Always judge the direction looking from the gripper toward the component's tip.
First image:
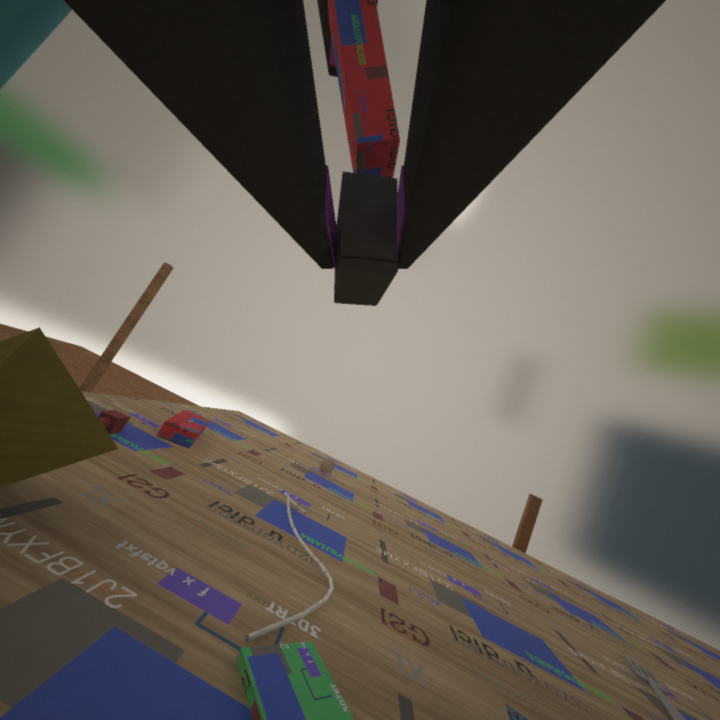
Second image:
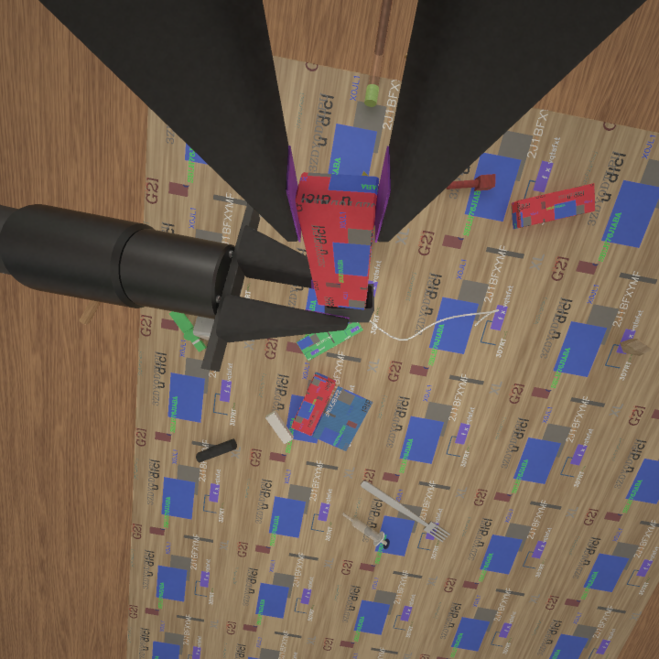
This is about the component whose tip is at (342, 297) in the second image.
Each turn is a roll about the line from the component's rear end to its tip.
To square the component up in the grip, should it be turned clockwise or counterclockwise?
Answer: Counterclockwise
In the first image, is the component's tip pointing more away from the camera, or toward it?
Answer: Toward
